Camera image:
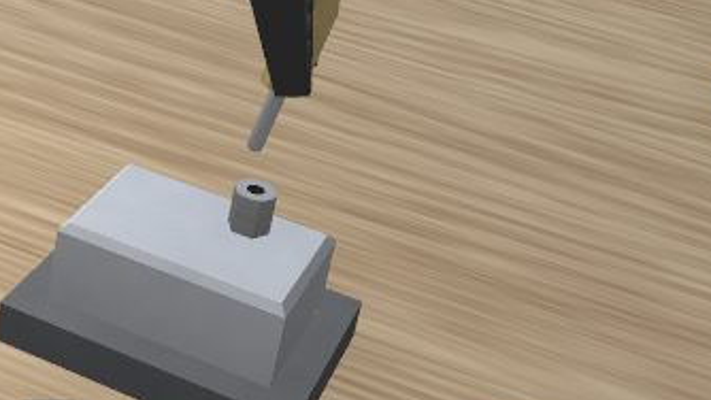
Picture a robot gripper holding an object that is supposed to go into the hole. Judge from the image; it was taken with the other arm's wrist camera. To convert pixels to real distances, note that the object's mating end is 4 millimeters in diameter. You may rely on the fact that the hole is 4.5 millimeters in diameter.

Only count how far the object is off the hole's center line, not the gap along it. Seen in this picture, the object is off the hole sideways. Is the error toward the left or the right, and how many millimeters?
Toward the left, 2.6 mm
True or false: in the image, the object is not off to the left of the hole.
False
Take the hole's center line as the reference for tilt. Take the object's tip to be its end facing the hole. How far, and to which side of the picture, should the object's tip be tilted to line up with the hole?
11° to the right
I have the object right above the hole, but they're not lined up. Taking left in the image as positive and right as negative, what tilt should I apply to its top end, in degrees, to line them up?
11°
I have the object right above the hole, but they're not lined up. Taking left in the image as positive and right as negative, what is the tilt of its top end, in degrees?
-11°
